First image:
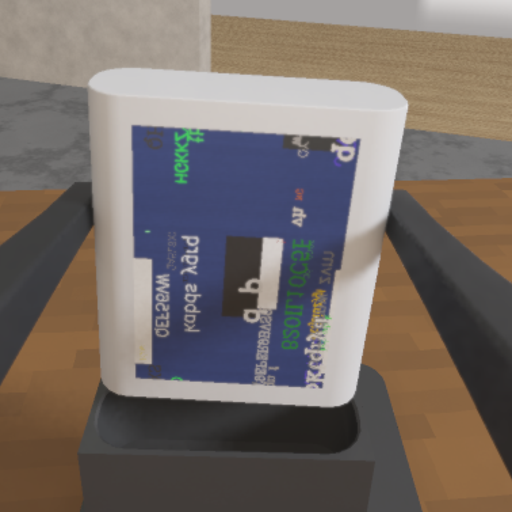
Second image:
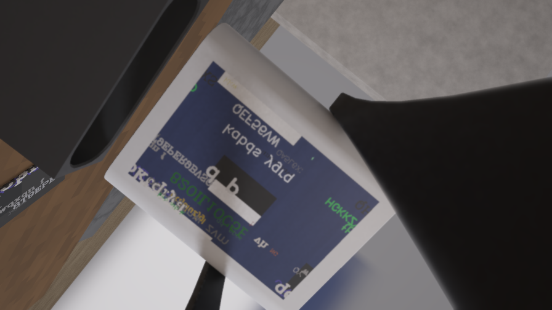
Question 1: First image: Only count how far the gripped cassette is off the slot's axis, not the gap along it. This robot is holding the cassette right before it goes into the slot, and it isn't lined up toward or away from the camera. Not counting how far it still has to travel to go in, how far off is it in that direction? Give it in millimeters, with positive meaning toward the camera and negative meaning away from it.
-3.0 mm
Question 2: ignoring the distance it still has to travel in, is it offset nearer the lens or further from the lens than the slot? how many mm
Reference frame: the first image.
further from the lens, 3.0 mm
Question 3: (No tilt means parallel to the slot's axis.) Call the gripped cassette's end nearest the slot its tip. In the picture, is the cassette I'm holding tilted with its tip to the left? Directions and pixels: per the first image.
Yes
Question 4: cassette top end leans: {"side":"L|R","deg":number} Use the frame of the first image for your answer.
{"side":"R","deg":2}
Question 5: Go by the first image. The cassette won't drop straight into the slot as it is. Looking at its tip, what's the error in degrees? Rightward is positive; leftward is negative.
-2°
